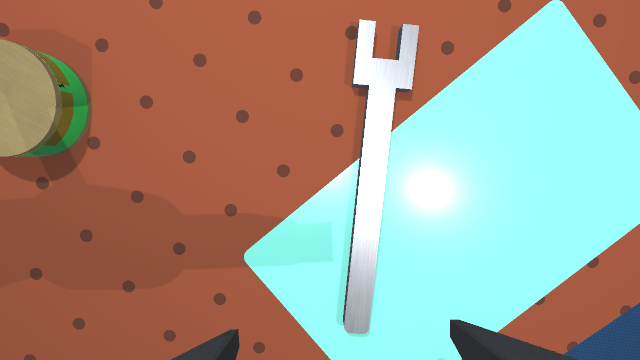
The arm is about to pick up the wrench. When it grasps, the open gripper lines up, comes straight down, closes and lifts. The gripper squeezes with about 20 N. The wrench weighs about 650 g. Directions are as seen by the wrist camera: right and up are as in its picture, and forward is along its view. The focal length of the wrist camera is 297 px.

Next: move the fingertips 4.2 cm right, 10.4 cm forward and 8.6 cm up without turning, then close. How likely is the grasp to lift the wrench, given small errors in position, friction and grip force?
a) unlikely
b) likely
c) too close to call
b
